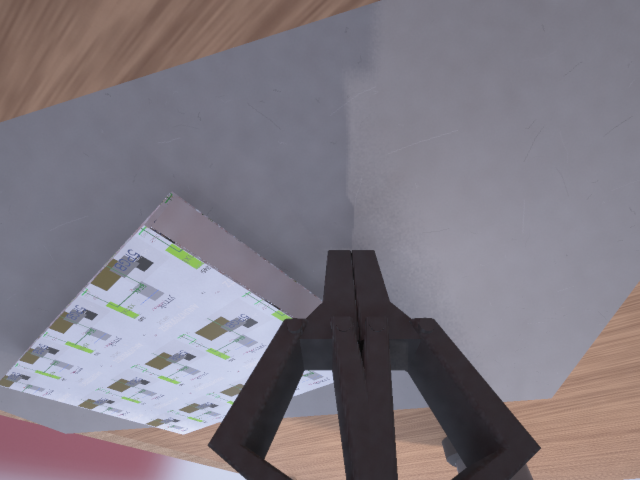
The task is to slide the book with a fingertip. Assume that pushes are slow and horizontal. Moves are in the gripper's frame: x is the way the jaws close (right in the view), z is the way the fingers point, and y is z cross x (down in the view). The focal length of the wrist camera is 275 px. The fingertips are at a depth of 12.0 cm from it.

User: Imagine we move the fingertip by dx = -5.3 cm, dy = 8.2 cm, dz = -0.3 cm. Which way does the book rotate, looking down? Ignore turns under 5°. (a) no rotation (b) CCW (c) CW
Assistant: c
